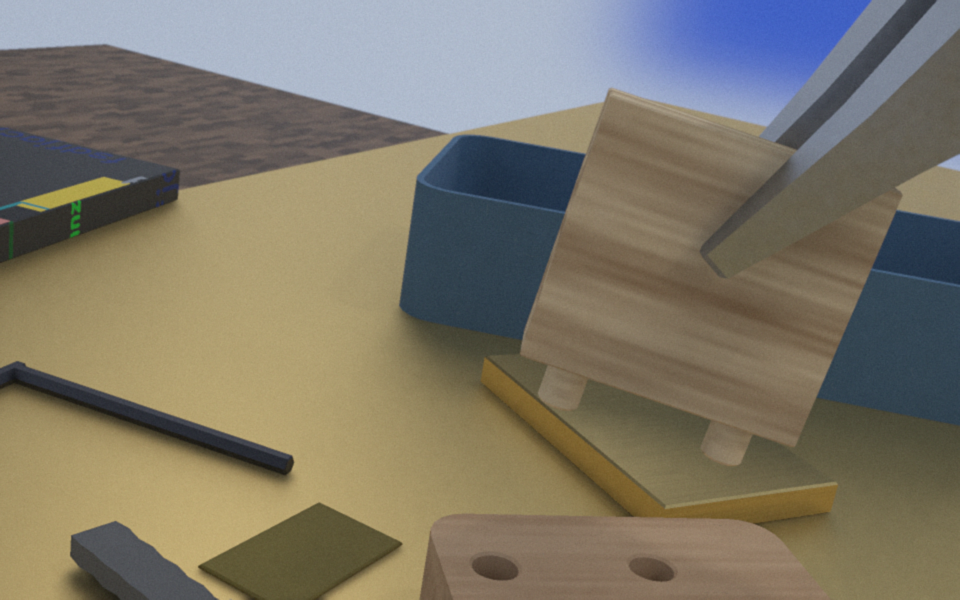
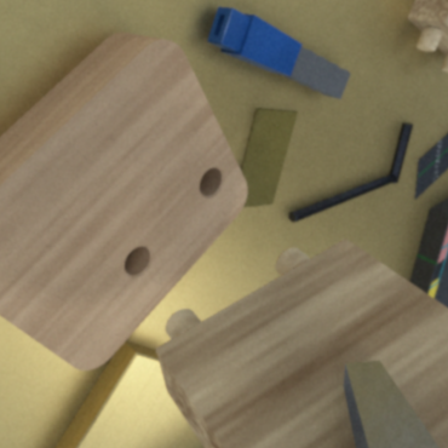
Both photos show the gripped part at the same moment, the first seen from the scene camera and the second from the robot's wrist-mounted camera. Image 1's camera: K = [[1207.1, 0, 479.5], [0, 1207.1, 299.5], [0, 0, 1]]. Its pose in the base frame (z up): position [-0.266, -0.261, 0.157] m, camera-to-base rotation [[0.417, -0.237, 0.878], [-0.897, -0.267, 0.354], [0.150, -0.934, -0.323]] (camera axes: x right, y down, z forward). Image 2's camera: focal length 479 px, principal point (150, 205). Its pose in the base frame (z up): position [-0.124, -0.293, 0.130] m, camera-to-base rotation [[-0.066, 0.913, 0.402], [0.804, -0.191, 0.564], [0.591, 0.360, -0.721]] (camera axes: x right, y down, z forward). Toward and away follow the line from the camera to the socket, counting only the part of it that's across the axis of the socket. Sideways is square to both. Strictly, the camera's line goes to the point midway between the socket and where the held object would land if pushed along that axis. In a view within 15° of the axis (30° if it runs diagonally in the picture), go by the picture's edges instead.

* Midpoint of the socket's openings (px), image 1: (575, 566)
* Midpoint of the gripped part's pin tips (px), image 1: (638, 429)
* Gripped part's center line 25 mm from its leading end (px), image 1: (685, 308)
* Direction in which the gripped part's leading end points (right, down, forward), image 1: [-0.31, 0.91, 0.27]
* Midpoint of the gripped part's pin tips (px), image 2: (234, 288)
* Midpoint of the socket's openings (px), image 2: (176, 221)
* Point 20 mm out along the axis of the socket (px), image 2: (224, 250)
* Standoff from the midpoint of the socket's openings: 0.0298 m
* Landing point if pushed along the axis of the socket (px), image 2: (160, 238)
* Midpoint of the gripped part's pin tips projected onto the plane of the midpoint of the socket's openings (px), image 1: (608, 566)

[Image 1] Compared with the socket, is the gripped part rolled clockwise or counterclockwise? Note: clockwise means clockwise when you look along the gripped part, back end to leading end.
Clockwise

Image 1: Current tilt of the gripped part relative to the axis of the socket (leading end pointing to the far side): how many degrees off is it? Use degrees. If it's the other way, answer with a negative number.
-4

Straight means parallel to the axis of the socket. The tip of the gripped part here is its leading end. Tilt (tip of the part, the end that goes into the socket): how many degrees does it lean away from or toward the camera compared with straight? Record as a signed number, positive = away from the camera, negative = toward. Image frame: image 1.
-4°

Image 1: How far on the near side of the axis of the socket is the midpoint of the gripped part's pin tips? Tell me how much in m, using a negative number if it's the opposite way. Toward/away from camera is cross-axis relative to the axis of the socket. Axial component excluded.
-0.0028

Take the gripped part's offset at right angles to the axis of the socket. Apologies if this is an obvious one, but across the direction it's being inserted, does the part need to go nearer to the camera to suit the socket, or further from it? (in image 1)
nearer

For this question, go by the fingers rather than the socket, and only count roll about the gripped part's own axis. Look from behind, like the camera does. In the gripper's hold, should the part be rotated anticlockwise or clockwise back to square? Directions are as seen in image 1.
It should be rotated anticlockwise by 2 degrees.

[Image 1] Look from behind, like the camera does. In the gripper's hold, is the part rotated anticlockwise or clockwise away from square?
It's rotated clockwise by 2 degrees.

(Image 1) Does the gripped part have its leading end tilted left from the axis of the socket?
Yes

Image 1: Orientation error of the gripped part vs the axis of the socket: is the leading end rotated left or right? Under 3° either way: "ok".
Left

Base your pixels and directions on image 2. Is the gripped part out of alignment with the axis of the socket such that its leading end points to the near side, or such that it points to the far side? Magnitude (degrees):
2° to the far side
